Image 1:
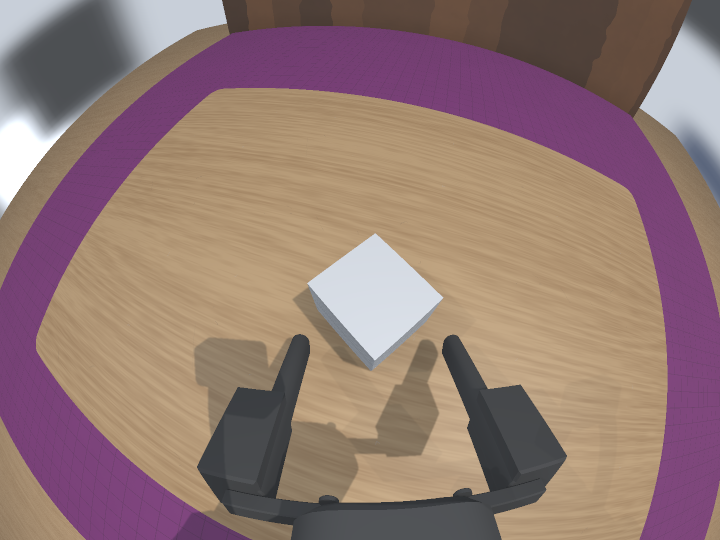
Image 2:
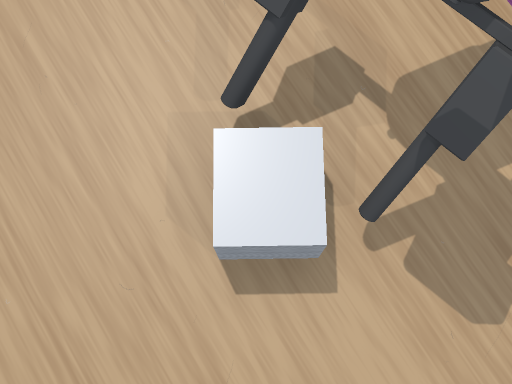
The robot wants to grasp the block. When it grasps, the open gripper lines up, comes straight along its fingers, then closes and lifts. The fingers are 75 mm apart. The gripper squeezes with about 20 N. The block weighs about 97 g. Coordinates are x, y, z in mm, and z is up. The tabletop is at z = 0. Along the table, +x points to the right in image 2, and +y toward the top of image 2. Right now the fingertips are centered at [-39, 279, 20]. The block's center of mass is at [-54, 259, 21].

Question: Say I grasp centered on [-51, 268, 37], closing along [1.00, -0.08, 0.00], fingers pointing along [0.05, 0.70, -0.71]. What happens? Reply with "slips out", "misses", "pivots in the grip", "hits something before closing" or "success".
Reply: success
